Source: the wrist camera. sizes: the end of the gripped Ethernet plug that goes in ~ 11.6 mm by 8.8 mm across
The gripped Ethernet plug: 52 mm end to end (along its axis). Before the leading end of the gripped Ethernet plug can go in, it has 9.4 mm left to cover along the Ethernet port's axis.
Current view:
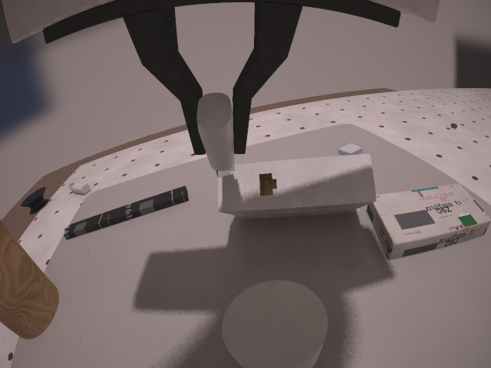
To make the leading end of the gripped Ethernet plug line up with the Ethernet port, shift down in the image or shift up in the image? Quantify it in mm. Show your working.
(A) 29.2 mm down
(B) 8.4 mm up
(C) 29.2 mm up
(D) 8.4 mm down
Leading end at x=224, y=167, Ethernet port at x=266, y=184
Gap along the axis ≈ 9.4 mm
Pushed straight in, it lands at x=229, y=171
Its miss has a component of 15.1 px up in the image
Scale that way ≈ 1.79 px/mm
Offset = 15.1 / 1.79 = 8.4 mm
Answer: D
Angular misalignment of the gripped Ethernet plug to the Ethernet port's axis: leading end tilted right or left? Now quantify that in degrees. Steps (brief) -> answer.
Leading end at x=224, y=167
50 mm back along its center line: x=214, y=112
If it were straight, that would be at x=175, y=127
The difference has a component of 35.7 px right
At about 2.82 px/mm, that's 35.7 / 2.82 = 12.7 mm
Its tail end leans asin(12.7 / 50) = 15° that way, so its leading end points left
Answer: 15° left
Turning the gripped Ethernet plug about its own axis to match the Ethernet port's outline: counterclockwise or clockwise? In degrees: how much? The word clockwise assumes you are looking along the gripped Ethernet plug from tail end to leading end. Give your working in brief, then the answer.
Across its leading end, its midline runs from x=215, y=167 to x=232, y=166
Matched to the Ethernet port, that would run from x=215, y=167 to x=232, y=166
So it's rolled about 0°
Answer: 0°
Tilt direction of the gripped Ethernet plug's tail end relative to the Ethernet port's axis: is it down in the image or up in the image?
Up
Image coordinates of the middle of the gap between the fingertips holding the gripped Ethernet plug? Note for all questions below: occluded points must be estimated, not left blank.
x=220, y=146
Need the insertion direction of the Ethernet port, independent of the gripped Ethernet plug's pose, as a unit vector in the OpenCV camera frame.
[0.25, 0.19, 0.95]
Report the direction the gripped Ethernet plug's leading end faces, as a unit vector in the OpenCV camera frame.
[-0.01, 0.28, 0.96]
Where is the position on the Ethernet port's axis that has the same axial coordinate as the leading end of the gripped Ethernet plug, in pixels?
x=263, y=180
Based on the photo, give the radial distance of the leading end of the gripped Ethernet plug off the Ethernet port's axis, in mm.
21.9
